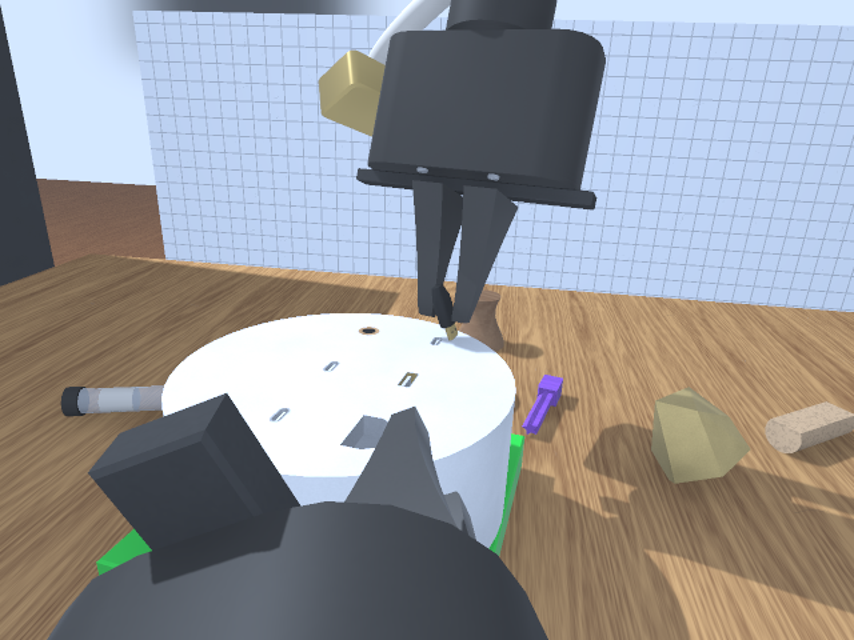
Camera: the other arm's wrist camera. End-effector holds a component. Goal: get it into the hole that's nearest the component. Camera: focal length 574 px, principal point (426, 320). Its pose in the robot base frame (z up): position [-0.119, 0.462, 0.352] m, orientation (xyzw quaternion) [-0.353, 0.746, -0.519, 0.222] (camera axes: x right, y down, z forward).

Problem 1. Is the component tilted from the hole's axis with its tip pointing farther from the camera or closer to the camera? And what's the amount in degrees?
closer, 4°
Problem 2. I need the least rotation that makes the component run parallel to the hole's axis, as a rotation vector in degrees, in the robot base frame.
[12, -16, 0]
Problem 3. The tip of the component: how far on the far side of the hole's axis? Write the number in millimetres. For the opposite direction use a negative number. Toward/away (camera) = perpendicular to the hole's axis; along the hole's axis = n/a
2
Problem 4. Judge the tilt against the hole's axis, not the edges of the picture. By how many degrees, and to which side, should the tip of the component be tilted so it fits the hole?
20° to the left
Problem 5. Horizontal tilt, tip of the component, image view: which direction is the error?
Right
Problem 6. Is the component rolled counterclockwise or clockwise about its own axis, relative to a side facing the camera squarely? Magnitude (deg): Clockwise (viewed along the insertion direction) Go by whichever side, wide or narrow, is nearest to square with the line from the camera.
Can't tell exactly from this view: somewhere between 40° clockwise and 4° clockwise. I'd look again from closer, or from another side.
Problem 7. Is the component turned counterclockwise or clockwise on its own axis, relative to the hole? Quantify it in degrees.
Can't tell exactly from this view: probably between 24° clockwise and 12° counterclockwise. A closer look or another angle would help.
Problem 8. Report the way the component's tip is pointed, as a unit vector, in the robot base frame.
[-0.28, -0.20, -0.94]
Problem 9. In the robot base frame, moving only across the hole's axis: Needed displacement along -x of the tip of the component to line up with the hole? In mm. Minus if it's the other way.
-4
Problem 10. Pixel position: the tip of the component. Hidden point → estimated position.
(453, 337)
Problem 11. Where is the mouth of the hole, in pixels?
(436, 341)
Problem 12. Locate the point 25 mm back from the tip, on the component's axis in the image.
(437, 288)
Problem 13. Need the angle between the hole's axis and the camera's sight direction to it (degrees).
67°
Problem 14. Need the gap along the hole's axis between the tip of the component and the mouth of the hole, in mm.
2 mm
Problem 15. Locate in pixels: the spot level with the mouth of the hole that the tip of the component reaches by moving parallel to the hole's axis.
(453, 340)
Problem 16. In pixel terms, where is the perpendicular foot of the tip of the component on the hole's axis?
(436, 338)
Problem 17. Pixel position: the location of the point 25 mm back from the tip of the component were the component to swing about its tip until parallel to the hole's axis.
(456, 287)
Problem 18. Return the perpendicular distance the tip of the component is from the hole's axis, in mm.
8 mm
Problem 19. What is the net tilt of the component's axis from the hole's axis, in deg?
20°
